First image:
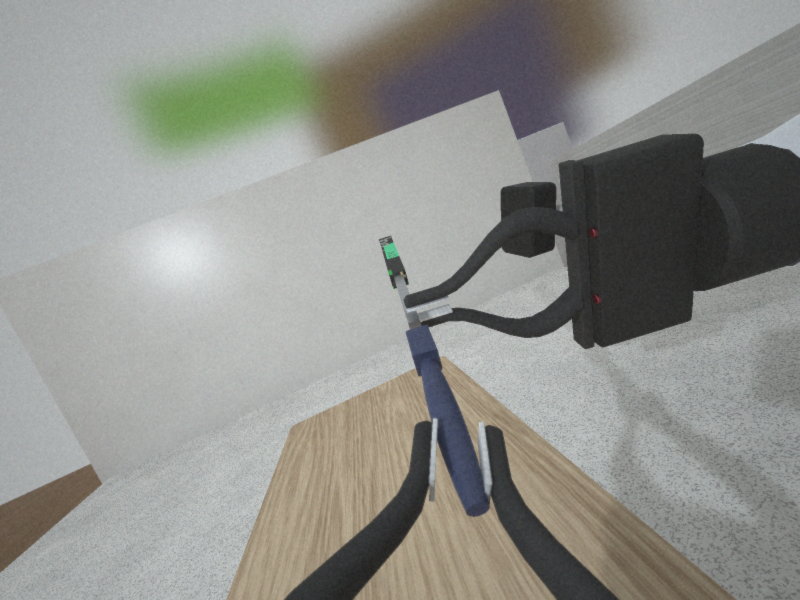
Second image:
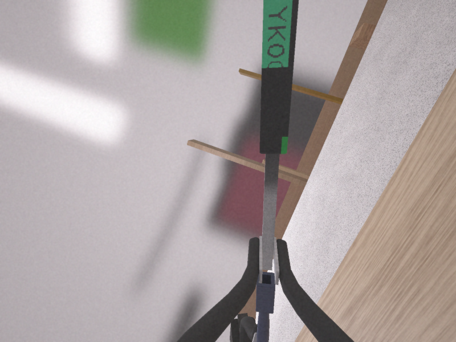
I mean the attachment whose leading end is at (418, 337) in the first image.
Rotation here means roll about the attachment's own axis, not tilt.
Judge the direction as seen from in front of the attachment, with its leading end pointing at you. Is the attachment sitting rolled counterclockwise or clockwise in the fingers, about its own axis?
Clockwise
